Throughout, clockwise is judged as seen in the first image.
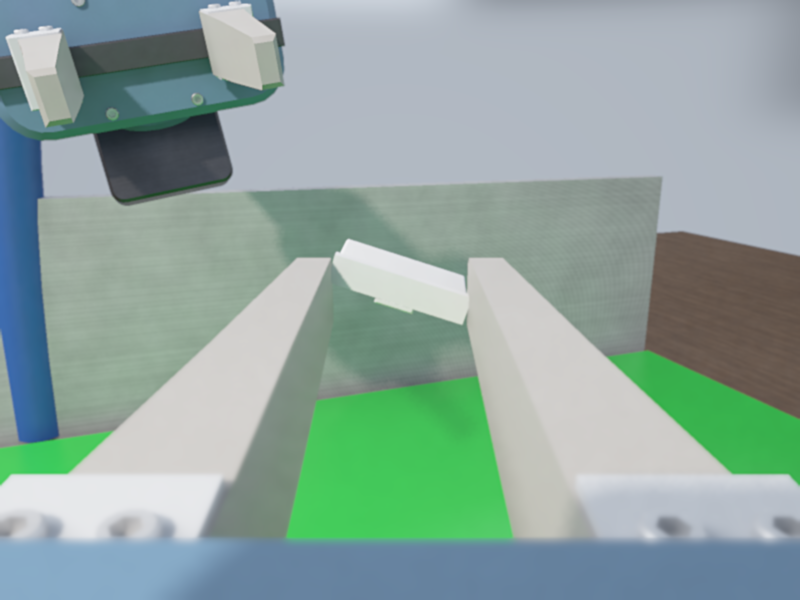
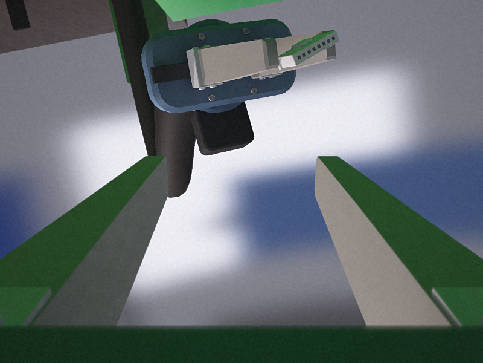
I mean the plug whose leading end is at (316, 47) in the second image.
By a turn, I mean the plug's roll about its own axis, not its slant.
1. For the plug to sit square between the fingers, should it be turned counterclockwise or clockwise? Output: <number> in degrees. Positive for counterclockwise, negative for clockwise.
+18

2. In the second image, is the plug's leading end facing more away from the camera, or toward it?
Toward
